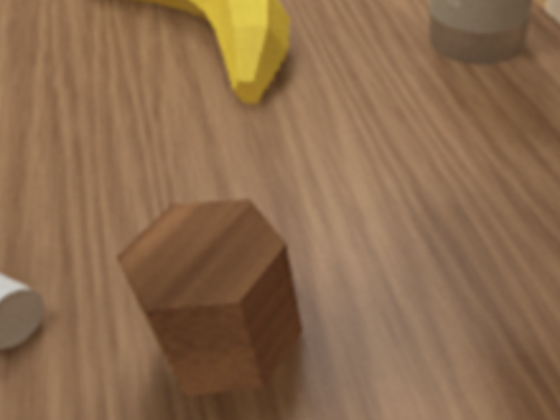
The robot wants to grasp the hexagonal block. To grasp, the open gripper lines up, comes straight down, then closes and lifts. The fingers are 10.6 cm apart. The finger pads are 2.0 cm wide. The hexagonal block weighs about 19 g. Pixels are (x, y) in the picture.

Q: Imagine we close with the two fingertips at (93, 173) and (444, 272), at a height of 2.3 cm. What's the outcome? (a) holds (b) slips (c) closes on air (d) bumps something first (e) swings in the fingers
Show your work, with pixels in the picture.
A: Way in: clear.
The fingers overlap it by 1.1 cm from their tips.
They meet a corner or a slope.
That's too steep for friction to hold.
Answer: b
